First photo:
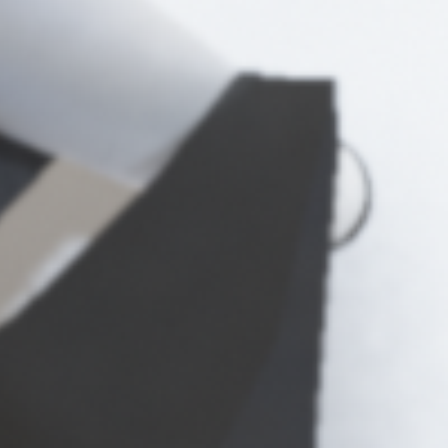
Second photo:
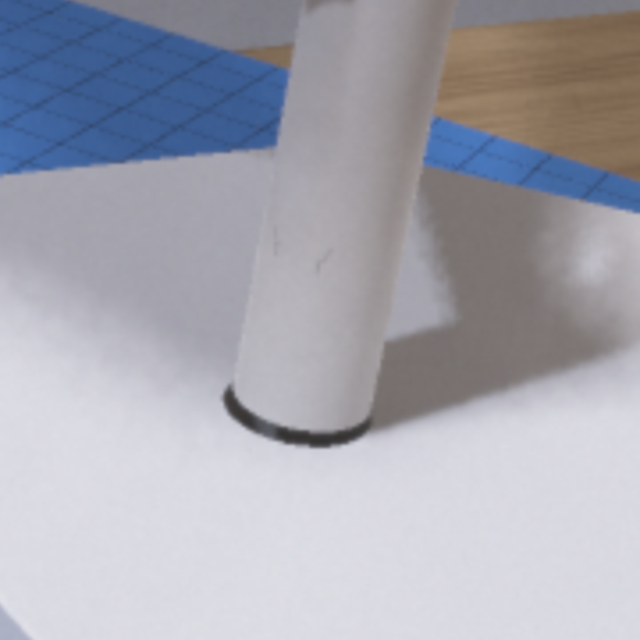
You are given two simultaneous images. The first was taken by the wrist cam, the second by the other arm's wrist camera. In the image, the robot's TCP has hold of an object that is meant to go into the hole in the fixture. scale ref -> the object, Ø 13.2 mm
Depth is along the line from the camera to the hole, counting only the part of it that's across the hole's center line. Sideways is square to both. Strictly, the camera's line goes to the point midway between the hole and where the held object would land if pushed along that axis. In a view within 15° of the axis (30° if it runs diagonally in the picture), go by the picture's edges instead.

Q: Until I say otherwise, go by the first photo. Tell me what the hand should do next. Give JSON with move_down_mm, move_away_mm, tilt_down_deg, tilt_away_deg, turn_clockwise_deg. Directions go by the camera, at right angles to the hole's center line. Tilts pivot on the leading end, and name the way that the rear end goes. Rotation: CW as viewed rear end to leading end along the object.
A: {"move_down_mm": 0.2, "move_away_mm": -0.1, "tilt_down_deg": 0, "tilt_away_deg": 0, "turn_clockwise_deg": 0}

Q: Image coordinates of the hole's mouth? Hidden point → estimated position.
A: (310, 194)

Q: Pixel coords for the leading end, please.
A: (307, 190)

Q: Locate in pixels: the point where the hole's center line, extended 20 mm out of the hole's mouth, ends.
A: (263, 169)

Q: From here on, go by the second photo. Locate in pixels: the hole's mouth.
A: (297, 408)

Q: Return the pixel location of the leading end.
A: (302, 396)

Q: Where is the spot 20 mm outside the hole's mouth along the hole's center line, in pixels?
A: (335, 217)

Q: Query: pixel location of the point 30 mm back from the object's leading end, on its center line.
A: (359, 102)

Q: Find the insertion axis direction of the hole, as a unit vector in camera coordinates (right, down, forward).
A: [-0.18, 0.89, 0.42]

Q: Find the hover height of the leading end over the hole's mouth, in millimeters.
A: 1.5 mm

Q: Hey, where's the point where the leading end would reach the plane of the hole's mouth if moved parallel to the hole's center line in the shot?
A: (299, 410)

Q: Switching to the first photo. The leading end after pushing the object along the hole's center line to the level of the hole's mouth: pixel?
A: (310, 192)

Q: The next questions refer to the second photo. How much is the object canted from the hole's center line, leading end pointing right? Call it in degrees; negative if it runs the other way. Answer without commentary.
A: 0.1
